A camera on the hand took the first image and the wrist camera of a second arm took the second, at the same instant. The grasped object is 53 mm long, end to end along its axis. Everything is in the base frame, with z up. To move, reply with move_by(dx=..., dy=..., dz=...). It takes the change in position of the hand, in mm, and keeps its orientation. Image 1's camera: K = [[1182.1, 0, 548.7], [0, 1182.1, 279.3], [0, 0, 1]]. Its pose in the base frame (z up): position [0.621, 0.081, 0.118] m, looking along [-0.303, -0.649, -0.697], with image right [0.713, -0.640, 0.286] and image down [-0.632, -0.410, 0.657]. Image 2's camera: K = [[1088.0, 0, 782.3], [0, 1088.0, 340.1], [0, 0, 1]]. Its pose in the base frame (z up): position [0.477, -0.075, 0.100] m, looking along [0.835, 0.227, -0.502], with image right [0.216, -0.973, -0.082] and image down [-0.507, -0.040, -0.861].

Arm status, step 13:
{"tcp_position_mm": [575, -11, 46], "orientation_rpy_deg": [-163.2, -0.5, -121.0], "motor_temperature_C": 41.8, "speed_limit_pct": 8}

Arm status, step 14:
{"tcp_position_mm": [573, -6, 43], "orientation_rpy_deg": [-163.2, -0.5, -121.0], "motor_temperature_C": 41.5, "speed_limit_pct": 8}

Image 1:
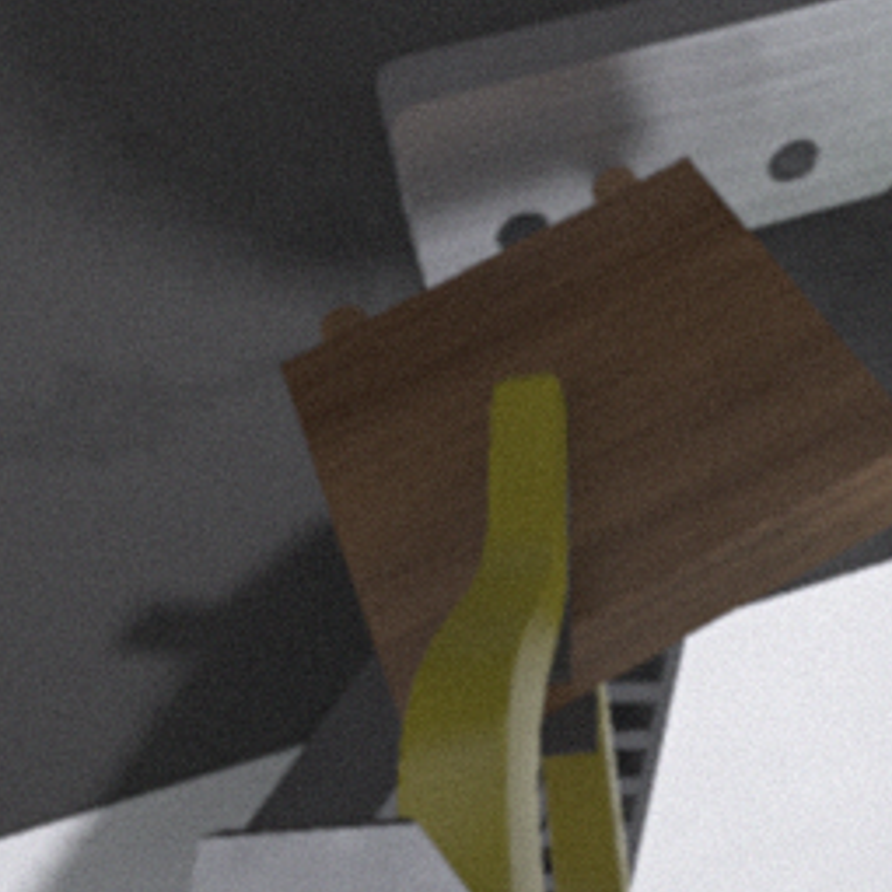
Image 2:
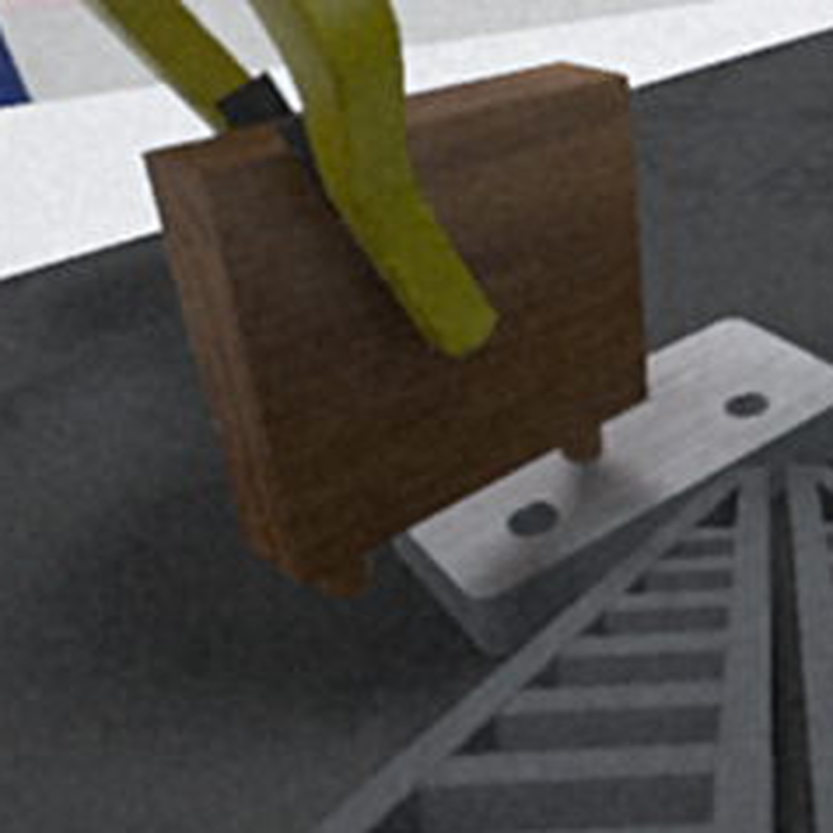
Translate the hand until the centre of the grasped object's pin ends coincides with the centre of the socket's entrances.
move_by(dx=18, dy=-17, dz=-3)

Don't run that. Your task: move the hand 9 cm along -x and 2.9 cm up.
move_by(dx=-90, dy=0, dz=29)
